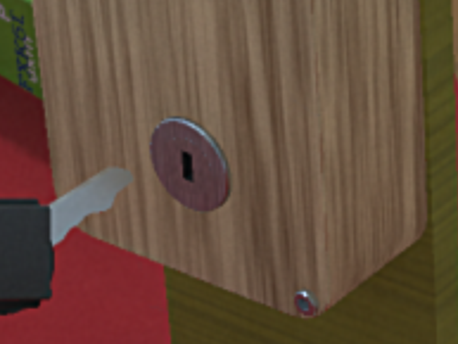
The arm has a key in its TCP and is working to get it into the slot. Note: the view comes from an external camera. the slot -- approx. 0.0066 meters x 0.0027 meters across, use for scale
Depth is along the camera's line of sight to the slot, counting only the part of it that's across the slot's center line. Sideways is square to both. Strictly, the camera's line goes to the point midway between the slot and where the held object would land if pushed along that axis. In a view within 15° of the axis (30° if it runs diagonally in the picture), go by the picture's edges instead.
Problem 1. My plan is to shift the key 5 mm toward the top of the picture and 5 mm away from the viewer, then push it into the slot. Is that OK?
No. That move goes the wrong way. Roll the key 21° clockwise, as seen from its tail end. Shift the key 5 mm toward the bottom of the picture and 5 mm away from the viewer. Then slide it straight in.
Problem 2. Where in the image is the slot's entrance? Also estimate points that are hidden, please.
(187, 166)
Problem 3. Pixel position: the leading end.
(127, 175)
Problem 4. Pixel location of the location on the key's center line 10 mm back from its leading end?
(92, 199)
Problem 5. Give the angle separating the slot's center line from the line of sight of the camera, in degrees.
51°
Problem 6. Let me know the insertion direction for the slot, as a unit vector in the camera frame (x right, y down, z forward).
[0.61, -0.38, 0.69]
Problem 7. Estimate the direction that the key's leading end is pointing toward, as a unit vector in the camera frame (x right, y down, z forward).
[0.61, -0.38, 0.69]
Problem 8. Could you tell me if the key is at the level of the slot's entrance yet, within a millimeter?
no
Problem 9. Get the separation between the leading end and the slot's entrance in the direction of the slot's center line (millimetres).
17 mm
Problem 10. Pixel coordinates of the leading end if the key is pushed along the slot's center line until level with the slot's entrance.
(186, 137)
